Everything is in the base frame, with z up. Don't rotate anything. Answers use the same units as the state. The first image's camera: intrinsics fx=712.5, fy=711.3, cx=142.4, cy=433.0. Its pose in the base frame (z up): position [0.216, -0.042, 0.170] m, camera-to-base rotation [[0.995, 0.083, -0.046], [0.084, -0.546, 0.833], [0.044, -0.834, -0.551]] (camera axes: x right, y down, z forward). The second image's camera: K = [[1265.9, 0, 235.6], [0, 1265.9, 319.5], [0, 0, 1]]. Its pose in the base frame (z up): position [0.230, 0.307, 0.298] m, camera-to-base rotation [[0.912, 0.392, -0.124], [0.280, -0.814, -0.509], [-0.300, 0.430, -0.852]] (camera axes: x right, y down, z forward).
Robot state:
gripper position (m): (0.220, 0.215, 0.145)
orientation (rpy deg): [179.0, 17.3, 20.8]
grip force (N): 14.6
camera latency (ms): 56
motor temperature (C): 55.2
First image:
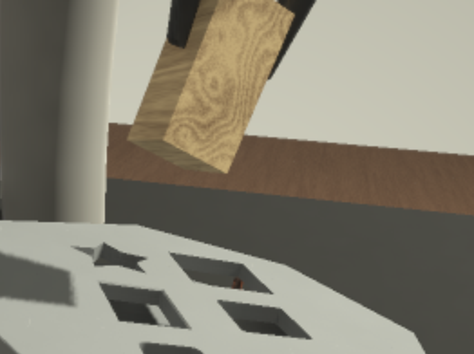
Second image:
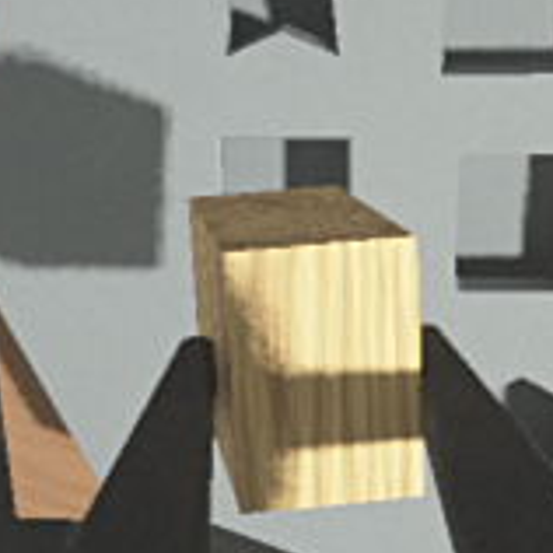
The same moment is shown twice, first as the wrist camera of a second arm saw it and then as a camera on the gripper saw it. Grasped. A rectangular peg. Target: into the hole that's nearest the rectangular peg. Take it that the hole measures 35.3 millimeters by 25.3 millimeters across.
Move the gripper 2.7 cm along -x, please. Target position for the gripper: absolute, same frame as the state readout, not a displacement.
(0.193, 0.215, 0.145)
